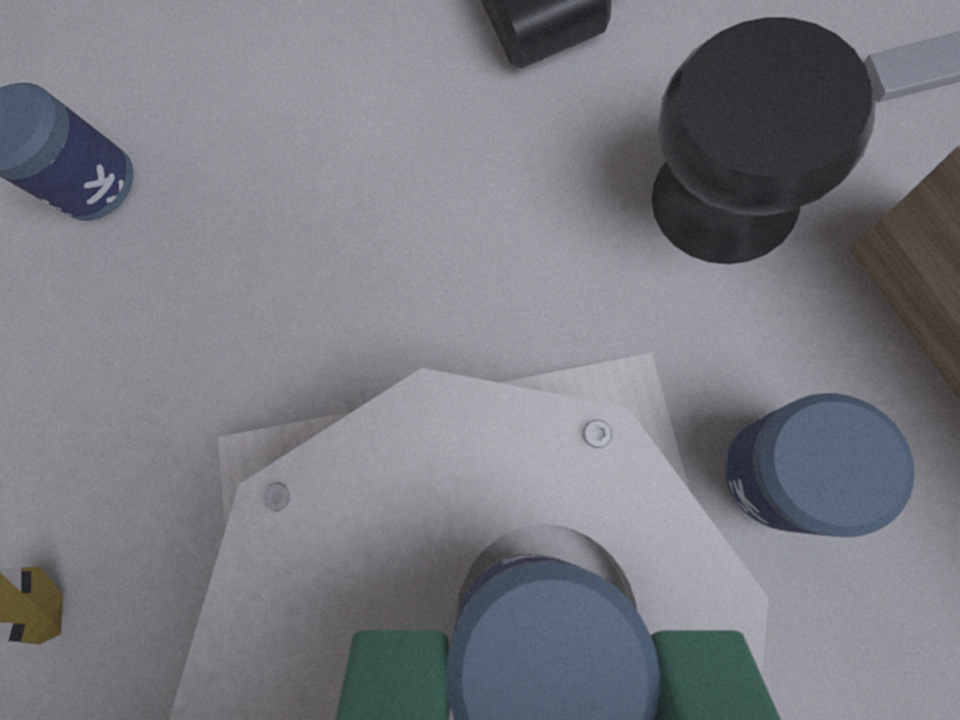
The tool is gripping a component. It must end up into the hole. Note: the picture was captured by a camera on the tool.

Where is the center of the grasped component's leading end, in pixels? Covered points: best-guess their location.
(531, 632)

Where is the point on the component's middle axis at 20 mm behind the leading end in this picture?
(543, 655)

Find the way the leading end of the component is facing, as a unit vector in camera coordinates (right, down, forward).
[0.00, 0.27, 0.96]

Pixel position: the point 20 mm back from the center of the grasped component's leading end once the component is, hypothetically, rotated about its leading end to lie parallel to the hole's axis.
(538, 656)

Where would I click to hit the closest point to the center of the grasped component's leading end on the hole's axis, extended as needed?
(548, 621)

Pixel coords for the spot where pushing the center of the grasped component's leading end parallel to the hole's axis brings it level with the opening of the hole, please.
(530, 629)

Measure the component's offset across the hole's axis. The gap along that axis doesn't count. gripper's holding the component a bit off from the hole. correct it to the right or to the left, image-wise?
to the right

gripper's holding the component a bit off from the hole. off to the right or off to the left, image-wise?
to the left

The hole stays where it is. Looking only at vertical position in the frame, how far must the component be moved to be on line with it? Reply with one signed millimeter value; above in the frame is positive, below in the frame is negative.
+2 mm

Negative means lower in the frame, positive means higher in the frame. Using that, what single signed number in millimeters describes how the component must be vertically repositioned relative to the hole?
+2 mm

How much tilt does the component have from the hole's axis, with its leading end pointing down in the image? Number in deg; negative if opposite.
+1
